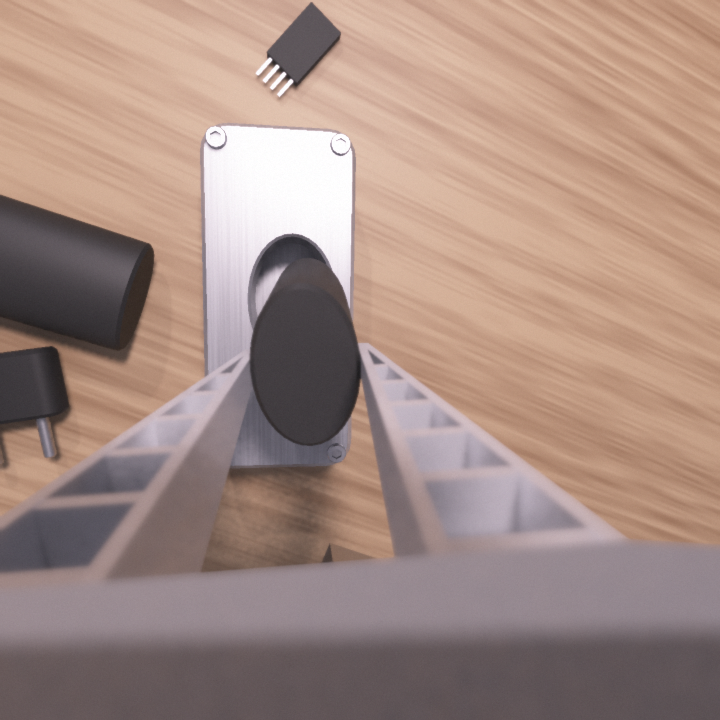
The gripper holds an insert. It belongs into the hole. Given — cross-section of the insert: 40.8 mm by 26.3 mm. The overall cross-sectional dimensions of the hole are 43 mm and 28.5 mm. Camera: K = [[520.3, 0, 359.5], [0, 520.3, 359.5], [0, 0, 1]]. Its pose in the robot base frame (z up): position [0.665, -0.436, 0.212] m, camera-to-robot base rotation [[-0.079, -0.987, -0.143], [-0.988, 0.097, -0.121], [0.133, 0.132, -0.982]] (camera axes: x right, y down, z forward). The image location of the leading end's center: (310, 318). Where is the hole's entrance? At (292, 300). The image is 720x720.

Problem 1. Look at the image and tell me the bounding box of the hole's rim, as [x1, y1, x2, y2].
[250, 236, 334, 361]
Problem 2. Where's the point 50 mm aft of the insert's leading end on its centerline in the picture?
(306, 363)
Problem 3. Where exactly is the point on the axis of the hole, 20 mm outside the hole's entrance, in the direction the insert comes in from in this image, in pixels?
(293, 301)
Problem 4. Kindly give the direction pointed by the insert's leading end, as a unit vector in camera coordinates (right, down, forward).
[-0.07, -0.29, 0.95]
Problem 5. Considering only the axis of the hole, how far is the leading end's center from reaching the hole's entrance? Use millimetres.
Hard to tell from nearly end-on: probably 0 to 19 mm. A side view would settle it.
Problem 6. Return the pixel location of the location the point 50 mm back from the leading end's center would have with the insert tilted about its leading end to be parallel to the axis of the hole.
(318, 329)
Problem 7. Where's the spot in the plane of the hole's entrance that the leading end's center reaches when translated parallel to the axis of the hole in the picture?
(309, 318)
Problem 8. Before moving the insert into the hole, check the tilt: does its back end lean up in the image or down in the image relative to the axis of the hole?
Down
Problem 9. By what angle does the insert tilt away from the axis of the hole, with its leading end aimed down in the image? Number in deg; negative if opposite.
-9.5
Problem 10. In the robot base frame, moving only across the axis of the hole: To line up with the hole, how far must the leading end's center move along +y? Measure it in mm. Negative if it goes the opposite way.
5.2
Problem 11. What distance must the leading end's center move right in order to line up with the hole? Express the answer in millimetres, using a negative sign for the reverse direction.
-5.7
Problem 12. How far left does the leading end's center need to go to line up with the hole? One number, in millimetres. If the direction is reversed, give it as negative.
5.7
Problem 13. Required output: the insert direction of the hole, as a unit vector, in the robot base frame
[0.00, 0.00, -1.00]
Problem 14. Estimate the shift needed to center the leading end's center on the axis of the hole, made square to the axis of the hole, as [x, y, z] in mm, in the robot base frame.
[6.5, 5.2, 0.0]
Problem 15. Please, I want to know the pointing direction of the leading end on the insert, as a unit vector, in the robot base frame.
[0.16, -0.07, -0.98]
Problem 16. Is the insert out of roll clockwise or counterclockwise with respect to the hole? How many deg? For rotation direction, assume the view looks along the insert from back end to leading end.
Counterclockwise, 4.3°
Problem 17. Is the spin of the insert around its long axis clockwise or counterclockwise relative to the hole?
Counterclockwise
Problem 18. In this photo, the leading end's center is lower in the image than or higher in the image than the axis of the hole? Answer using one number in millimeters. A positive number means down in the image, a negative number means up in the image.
6.1
